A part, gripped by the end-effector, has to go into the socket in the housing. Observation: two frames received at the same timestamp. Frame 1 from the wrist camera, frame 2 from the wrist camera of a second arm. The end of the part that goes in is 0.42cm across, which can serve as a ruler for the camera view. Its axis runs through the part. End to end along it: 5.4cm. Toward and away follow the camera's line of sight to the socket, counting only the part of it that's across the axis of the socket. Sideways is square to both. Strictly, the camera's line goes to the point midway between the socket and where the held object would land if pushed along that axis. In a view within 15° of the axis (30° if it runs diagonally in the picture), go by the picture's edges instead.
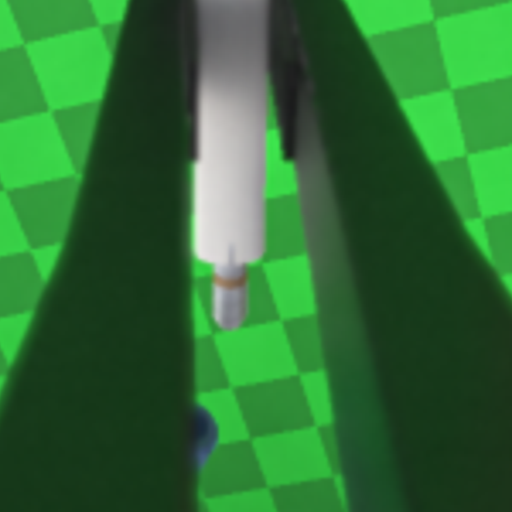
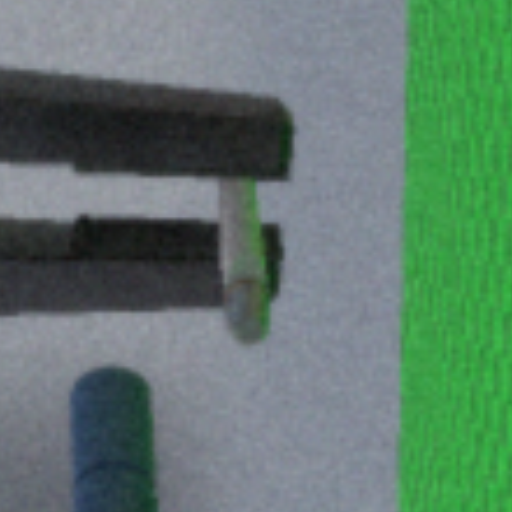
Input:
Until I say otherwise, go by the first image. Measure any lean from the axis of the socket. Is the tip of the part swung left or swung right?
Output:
It's swung right.

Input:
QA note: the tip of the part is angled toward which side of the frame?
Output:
Right

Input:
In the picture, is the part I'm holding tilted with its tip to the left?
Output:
No

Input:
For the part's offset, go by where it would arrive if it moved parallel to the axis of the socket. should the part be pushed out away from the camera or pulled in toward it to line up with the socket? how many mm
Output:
pulled in toward the camera, 12.9 mm
